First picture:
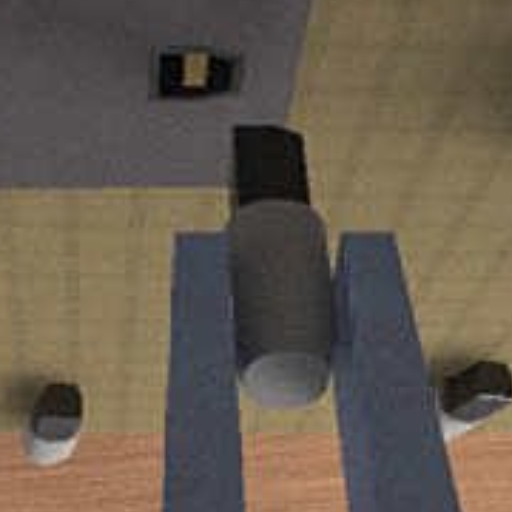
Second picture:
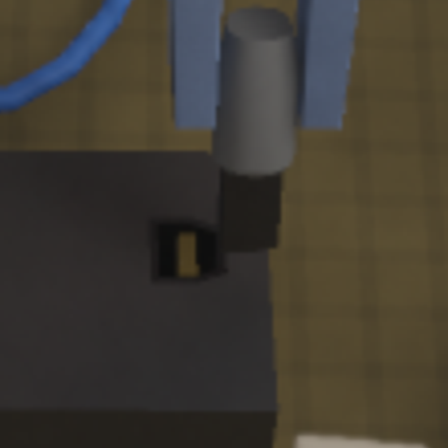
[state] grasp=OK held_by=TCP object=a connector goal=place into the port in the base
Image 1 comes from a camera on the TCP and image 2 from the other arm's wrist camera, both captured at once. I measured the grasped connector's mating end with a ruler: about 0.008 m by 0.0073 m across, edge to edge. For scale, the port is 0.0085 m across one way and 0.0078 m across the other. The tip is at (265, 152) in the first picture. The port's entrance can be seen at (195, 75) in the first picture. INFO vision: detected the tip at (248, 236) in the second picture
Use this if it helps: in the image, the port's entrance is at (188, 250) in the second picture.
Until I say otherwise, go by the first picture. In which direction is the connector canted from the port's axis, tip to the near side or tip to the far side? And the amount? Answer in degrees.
19° to the far side

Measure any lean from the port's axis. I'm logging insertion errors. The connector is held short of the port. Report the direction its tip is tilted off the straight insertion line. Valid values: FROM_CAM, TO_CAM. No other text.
FROM_CAM

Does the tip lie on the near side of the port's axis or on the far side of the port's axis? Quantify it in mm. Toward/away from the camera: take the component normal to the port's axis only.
3.9 mm to the far side

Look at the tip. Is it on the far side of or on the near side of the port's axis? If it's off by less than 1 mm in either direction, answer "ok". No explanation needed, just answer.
far side
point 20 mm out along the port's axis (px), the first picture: (201, 251)
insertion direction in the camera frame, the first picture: [-0.01, -0.93, 0.36]
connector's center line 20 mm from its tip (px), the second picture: (255, 98)
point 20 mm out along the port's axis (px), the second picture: (196, 150)
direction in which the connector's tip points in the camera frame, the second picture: [-0.03, 0.77, 0.64]
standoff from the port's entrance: 7.3 mm
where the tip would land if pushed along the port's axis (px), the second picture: (244, 271)
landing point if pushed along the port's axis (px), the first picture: (262, 91)
